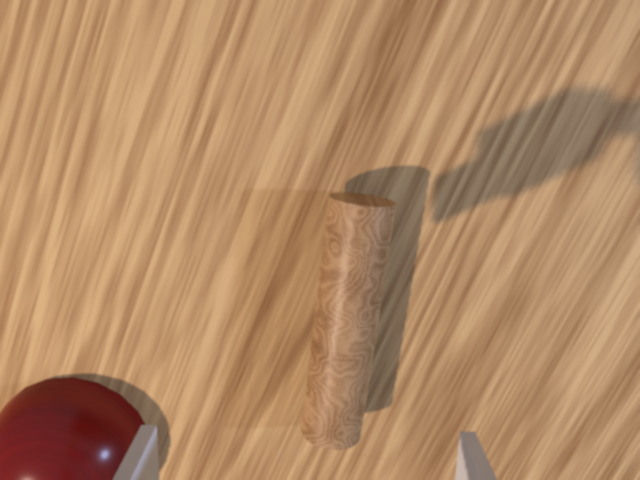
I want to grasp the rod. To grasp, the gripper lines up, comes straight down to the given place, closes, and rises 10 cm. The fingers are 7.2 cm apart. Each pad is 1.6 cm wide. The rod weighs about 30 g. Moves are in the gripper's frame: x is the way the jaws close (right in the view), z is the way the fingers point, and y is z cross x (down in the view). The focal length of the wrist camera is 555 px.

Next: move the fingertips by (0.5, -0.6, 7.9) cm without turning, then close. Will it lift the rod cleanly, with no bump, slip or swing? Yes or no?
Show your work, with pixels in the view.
Open fingertips: (229, 305) and (420, 310)
Their height above the table: 2.2 cm
Way in: clear.
The fingers overlap it by 0.3 cm from their tips.
They meet a corner or a slope.
That's too steep for friction to hold.
Answer: No
